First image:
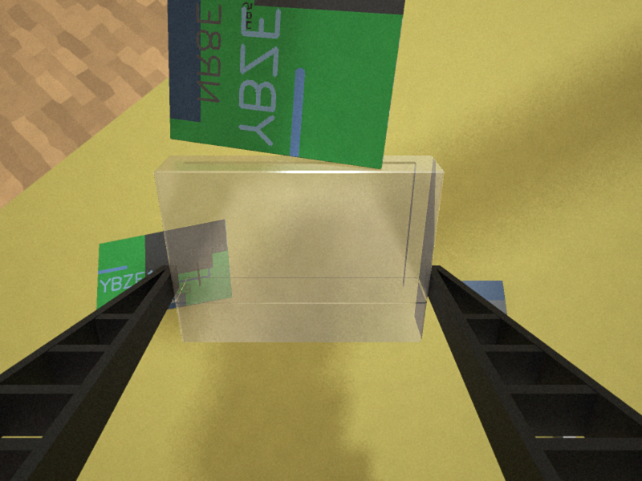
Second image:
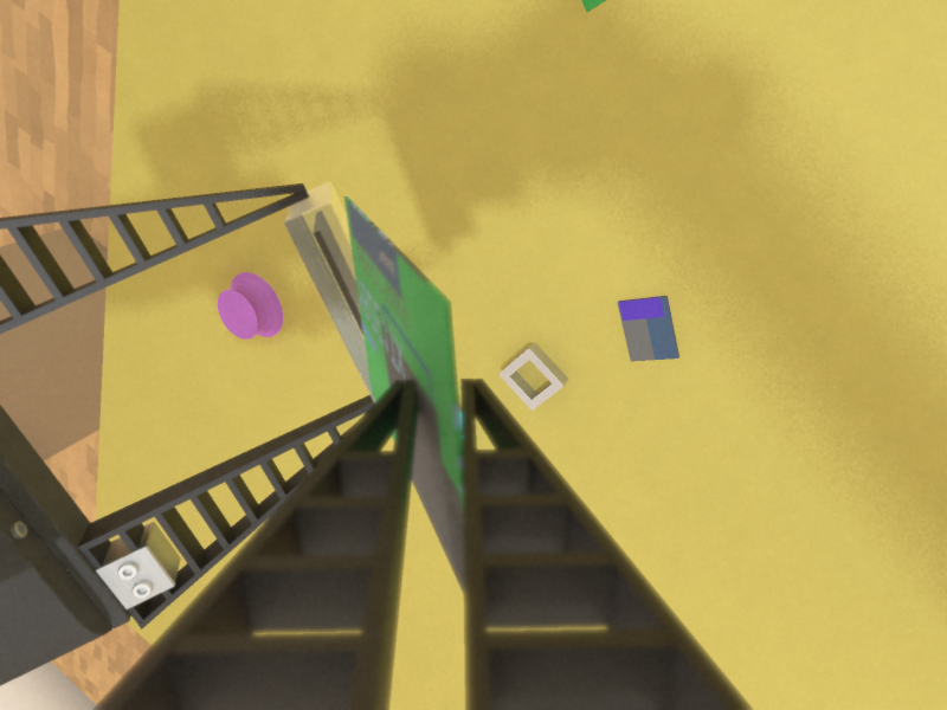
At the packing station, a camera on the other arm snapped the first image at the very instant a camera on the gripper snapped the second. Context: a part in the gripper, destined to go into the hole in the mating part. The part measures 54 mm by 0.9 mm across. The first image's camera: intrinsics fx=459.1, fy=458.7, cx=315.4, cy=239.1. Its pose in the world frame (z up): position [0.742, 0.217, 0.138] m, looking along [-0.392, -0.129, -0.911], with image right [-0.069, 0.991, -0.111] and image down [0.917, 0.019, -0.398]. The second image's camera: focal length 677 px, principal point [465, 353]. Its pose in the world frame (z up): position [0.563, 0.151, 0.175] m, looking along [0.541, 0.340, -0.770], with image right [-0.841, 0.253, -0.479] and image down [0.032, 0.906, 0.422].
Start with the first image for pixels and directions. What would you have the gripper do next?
Swing the part's back end 6° to the left and 6° nearer to the camera, pivoting on its tip. Roll it 17° anticlockwise, as seen from its back end. Shift the part 6.9 mm to the right and 3.1 mm nearer to the camera. Then push it straight in.
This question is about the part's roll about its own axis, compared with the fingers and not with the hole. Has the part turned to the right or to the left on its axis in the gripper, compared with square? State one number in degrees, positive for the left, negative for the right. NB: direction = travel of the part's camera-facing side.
-4
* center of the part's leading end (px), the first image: [270, 153]
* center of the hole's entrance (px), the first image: [299, 162]
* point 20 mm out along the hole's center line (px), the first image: [298, 73]
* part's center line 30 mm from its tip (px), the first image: [277, 15]
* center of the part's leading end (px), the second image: [360, 300]
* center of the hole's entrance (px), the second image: [362, 326]
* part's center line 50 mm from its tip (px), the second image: [405, 377]
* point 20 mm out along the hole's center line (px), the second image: [365, 351]
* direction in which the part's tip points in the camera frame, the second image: [-0.31, -0.37, 0.88]
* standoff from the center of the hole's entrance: 1.6 mm
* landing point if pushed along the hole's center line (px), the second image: [360, 299]
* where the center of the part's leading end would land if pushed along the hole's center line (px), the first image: [270, 159]
